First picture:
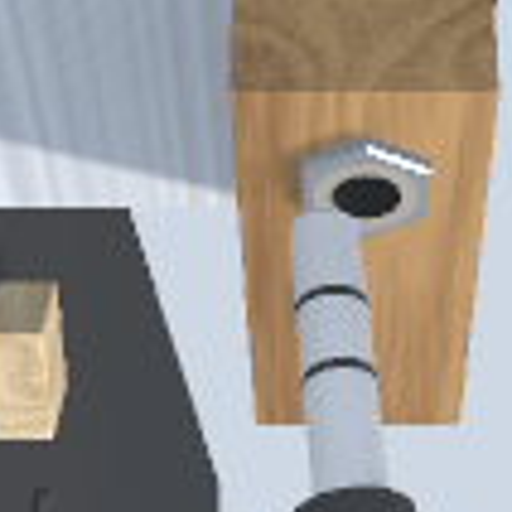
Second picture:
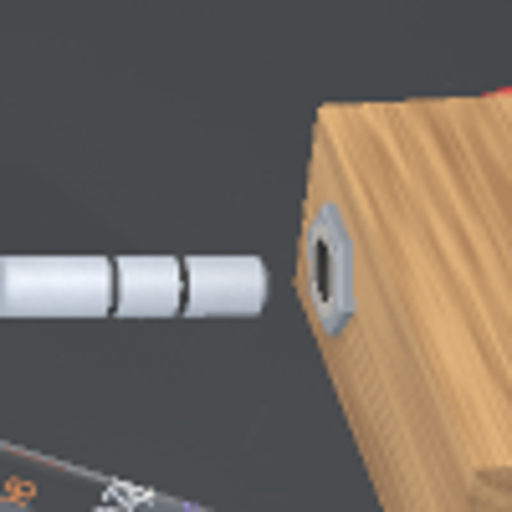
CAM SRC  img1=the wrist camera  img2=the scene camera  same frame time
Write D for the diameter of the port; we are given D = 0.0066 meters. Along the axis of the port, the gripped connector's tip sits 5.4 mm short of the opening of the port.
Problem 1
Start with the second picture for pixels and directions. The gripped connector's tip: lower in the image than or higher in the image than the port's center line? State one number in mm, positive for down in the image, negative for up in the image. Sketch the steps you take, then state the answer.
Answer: Tip at (262, 285), port at (323, 270)
Gap along the axis ≈ 5.4 mm
Pushed straight in, it lands at (311, 281)
Its miss has a component of 10.9 px down in the image
Scale that way ≈ 9.65 px/mm
Offset = 10.9 / 9.65 = 1.1 mm
Final answer: +1.1
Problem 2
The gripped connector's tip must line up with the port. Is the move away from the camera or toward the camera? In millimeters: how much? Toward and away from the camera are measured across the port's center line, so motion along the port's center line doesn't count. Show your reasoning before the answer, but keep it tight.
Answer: The second picture: tip at (262, 285), port at (323, 270)
The first picture: tip at (323, 222), port at (366, 196)
Let g be the gap along the axis, d the offset away from the second picture's camera, and s the offset downward in the second picture
s ≈ 1.1 mm
In the second picture it looks 6.5 mm out along the axis: 0.96 g + 0.27 d = 6.5
In the first picture it looks 2.3 mm out along the axis: 0.79 g - 0.48 d + 0.38 s = 2.3
Solving: g = 5.4 mm, d = 4.9 mm
Final answer: Toward, 4.9 mm
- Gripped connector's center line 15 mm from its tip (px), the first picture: (337, 362)
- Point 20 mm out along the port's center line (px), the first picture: (368, 378)
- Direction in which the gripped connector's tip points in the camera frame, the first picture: [-0.11, -0.88, 0.47]
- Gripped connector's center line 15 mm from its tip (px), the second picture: (126, 285)
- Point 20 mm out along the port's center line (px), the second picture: (137, 283)
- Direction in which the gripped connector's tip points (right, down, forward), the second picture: [0.96, 0.05, 0.28]
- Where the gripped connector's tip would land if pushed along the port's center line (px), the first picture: (323, 175)
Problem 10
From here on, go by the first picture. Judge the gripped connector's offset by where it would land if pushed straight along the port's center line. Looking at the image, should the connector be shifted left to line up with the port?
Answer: No
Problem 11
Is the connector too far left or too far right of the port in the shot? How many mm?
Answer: Left, 4.0 mm
